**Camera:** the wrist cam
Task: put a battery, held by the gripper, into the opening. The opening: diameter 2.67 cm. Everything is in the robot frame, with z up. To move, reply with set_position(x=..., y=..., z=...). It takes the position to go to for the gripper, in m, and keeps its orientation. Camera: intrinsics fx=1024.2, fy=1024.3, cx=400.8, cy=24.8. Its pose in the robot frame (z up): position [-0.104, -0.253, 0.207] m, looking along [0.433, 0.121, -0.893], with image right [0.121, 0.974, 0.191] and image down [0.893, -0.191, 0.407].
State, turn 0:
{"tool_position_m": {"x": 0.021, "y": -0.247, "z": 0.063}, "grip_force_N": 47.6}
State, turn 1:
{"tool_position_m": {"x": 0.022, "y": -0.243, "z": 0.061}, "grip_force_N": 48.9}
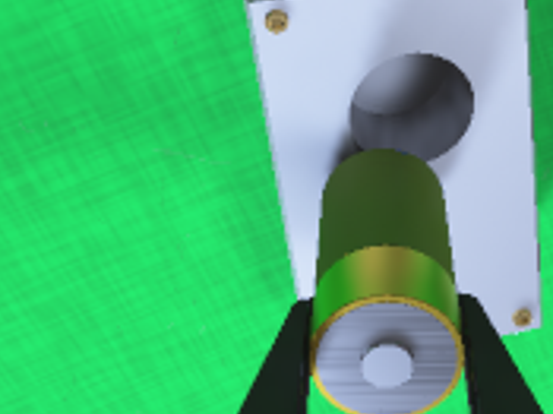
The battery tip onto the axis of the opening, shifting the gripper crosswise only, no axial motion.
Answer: set_position(x=0.004, y=-0.234, z=0.061)

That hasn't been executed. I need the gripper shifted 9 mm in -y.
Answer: set_position(x=0.022, y=-0.252, z=0.061)

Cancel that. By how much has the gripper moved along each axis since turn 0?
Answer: {"x": 0.001, "y": 0.004, "z": -0.002}
